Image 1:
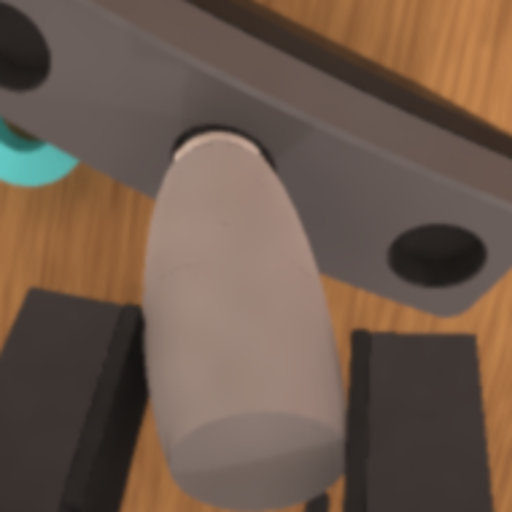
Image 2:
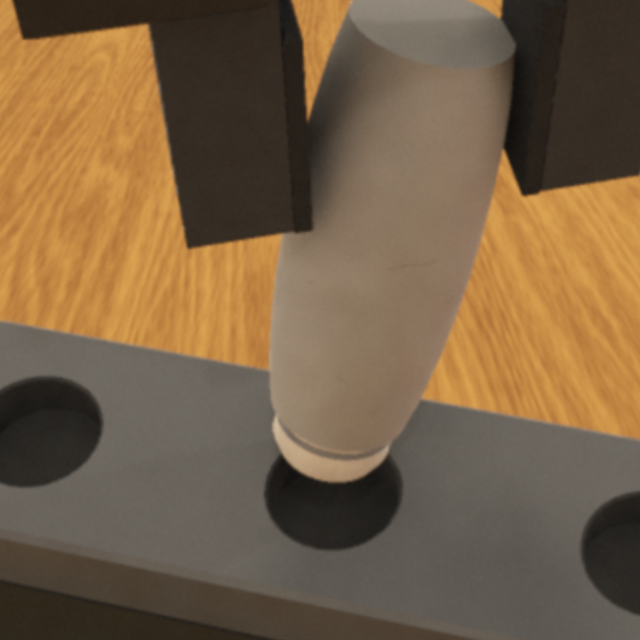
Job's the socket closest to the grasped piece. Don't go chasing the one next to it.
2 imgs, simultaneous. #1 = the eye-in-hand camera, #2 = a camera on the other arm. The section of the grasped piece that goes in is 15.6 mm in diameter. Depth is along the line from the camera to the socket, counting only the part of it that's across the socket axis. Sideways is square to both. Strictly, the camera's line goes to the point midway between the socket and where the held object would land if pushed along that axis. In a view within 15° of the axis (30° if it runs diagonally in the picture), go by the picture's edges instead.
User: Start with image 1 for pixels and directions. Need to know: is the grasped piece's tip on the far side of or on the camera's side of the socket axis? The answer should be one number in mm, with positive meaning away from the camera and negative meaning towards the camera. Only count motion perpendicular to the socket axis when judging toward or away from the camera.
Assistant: -3.9
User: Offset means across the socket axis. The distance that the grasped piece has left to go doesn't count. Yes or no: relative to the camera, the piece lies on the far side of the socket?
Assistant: No
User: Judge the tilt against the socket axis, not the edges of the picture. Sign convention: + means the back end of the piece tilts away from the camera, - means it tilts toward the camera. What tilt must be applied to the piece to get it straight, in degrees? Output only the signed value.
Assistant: +15
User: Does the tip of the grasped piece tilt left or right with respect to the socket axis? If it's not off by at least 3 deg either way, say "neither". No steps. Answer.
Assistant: Left
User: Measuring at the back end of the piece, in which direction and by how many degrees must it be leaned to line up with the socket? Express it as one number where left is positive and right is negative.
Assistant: +12°
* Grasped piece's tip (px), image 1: [218, 167]
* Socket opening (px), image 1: [223, 166]
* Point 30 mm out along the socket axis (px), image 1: [182, 297]
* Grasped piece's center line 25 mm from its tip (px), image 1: [228, 258]
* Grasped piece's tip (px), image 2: [328, 445]
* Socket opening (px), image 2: [333, 489]
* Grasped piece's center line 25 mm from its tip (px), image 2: [365, 298]
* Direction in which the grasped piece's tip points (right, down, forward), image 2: [-0.20, 0.74, 0.64]
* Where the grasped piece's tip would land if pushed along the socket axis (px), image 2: [330, 464]
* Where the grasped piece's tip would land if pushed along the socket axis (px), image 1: [224, 149]
